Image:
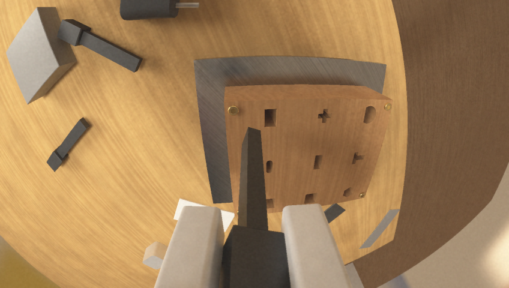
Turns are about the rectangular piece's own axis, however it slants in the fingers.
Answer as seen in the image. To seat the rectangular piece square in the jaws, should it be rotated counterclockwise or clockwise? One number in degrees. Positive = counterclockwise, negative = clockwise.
19.0
